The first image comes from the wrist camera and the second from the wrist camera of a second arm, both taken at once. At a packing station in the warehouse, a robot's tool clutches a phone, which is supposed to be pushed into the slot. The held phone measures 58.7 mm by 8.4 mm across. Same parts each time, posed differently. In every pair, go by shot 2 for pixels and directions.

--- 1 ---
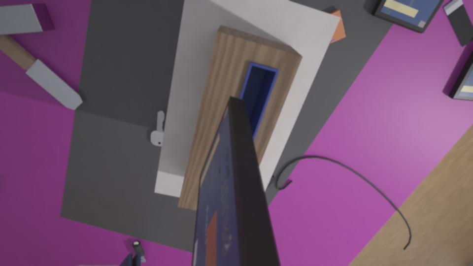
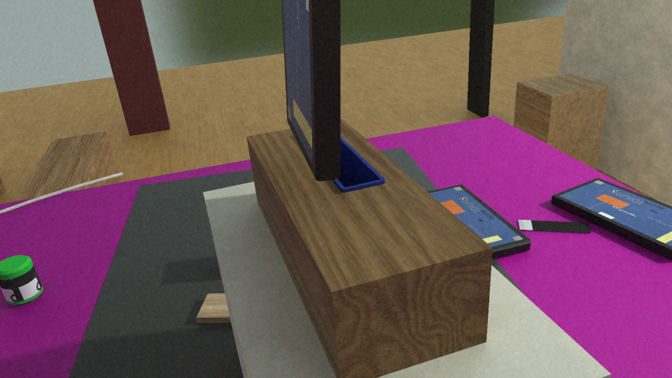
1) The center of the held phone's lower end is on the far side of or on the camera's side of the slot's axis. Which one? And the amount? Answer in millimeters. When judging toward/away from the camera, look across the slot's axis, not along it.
camera's side, 16.5 mm

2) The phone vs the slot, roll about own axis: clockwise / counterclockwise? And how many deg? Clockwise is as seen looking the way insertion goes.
clockwise, 5°
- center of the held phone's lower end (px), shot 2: [310, 149]

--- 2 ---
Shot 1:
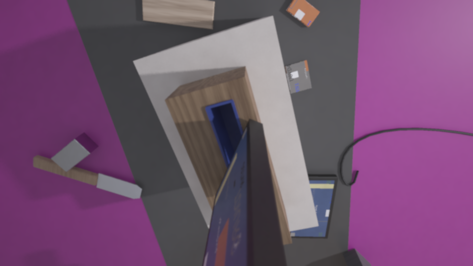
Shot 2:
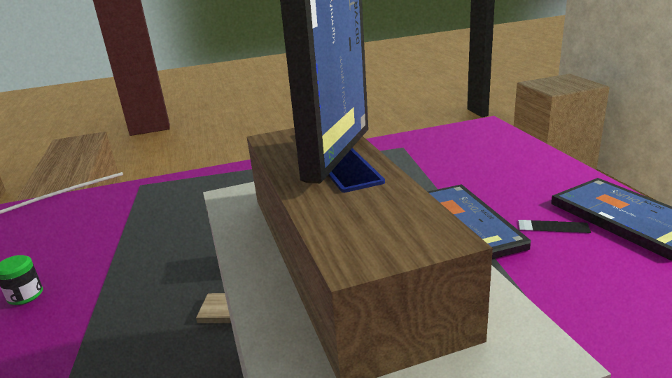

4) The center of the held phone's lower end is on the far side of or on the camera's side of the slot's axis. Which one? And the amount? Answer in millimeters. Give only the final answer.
camera's side, 4.9 mm

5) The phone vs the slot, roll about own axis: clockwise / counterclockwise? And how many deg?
clockwise, 38°
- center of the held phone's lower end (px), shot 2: [338, 155]

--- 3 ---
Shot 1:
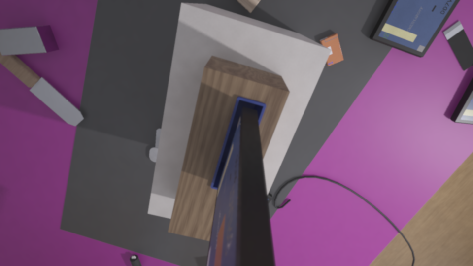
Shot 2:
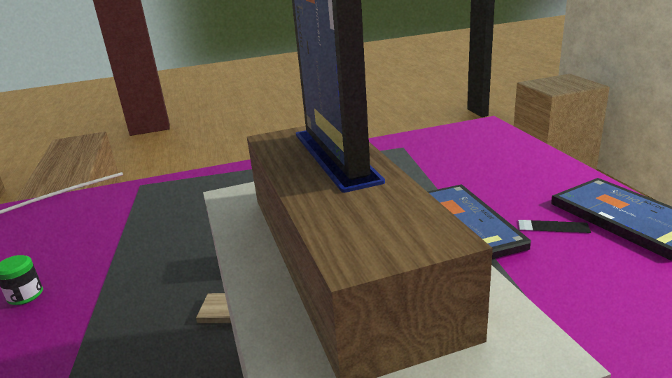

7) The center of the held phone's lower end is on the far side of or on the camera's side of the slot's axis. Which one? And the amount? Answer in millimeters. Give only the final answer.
0.0 mm

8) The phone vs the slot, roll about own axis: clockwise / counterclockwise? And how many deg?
0°
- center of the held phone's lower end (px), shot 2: [335, 152]

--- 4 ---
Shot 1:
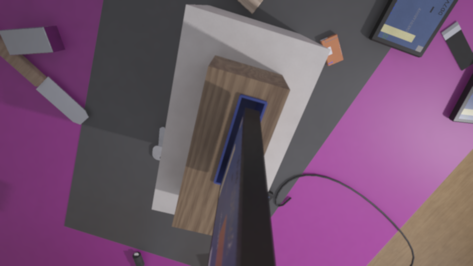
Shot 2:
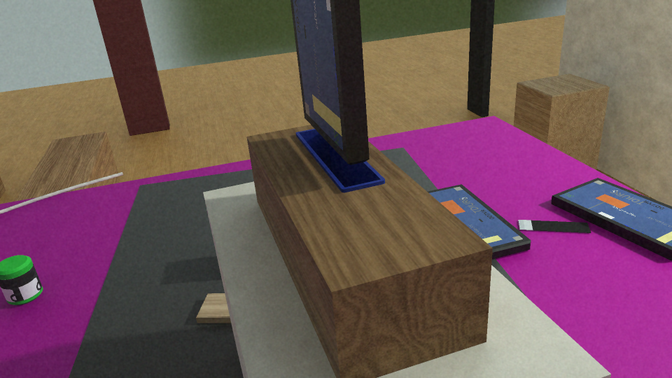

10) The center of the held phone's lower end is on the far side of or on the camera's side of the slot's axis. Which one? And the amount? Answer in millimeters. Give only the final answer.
far side, 0.3 mm

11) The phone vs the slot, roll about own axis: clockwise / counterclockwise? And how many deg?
0°
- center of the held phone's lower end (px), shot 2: [333, 139]

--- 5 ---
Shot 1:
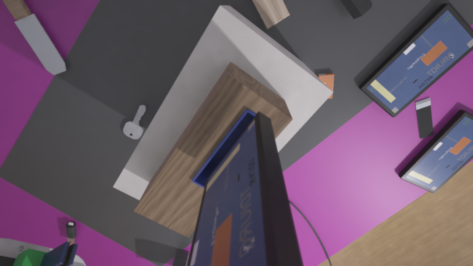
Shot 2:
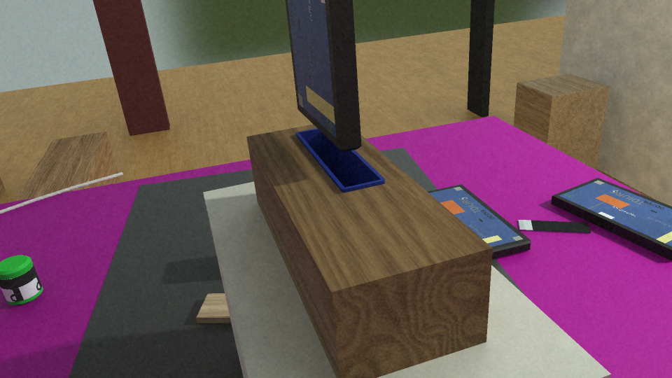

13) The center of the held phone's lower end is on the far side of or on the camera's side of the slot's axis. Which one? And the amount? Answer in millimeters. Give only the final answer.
far side, 9.6 mm

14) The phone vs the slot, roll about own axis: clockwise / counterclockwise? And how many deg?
counterclockwise, 1°
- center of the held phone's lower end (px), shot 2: [326, 129]
